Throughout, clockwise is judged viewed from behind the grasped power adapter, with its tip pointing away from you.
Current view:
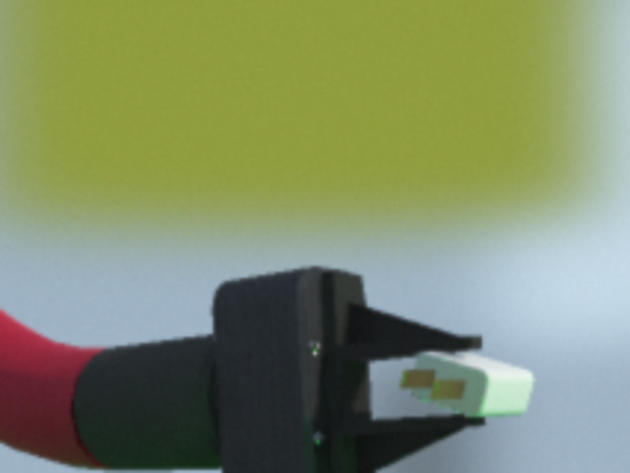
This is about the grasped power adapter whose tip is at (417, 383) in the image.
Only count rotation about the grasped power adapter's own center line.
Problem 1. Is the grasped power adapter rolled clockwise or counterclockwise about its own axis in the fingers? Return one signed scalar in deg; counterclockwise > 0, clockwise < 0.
19

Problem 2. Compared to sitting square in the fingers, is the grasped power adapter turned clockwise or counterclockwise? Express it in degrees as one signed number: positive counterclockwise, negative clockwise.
19
